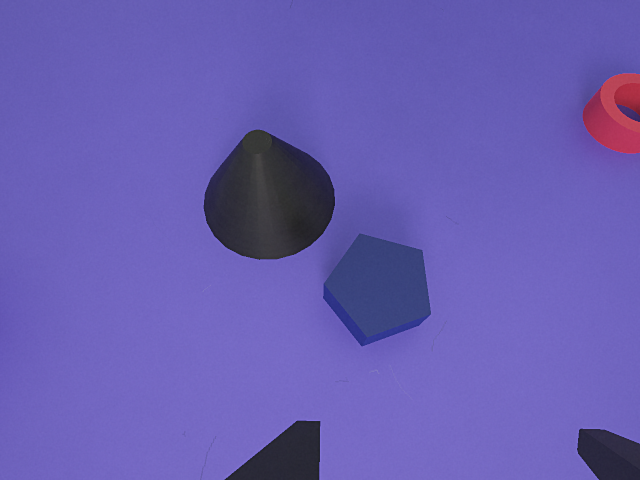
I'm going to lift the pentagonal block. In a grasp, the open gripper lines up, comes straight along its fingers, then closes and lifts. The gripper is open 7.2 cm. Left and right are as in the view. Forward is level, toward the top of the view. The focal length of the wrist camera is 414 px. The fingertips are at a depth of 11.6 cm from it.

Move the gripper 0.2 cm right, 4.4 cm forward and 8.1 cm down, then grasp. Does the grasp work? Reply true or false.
false

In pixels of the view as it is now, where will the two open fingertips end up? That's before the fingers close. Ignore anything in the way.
(322, 331) and (466, 335)

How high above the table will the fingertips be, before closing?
1.0 cm
